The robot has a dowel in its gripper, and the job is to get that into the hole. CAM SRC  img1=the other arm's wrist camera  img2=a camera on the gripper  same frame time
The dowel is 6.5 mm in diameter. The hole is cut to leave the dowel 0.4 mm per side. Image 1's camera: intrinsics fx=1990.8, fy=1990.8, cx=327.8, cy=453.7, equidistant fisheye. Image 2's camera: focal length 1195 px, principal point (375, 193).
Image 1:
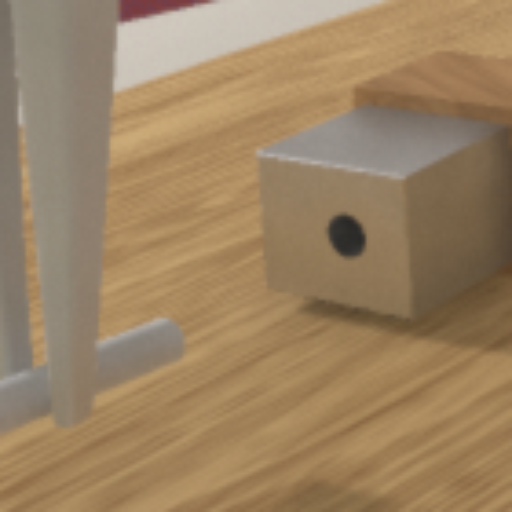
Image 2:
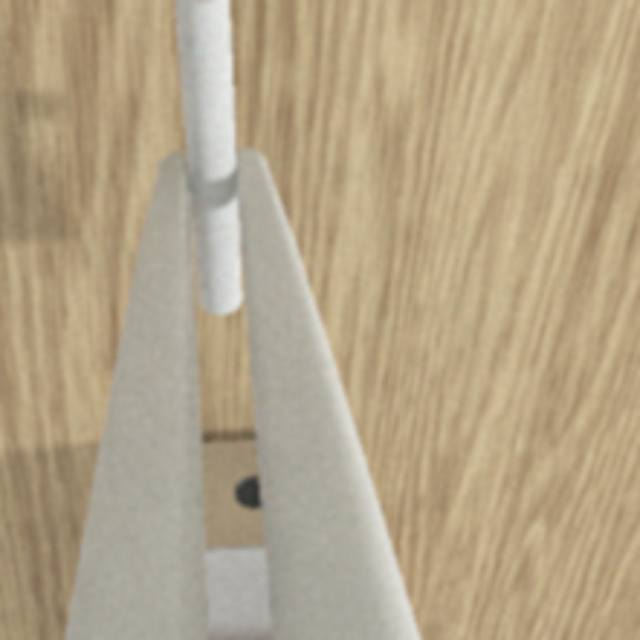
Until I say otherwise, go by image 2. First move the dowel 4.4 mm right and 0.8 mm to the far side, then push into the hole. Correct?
No. Swing the dowel's tail end 5 degrees to the far side, pivoting on its tip. Then make that move, and push it straight in.
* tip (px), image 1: (167, 340)
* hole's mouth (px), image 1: (346, 236)
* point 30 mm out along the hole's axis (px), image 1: (226, 297)
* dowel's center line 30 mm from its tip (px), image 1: (15, 401)
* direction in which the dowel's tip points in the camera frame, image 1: [0.59, -0.30, 0.75]
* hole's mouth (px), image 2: (254, 492)
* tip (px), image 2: (220, 298)
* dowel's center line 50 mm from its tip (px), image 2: (203, 28)
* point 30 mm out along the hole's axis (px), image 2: (251, 376)
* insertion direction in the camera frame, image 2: [-0.05, 0.78, 0.62]
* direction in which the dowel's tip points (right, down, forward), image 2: [-0.05, 0.72, 0.69]
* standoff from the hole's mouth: 48.5 mm
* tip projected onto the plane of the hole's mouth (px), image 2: (229, 497)
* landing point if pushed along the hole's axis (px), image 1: (369, 235)
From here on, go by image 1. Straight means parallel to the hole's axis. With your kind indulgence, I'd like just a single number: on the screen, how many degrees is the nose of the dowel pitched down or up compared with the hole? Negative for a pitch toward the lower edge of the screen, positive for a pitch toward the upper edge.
-4°
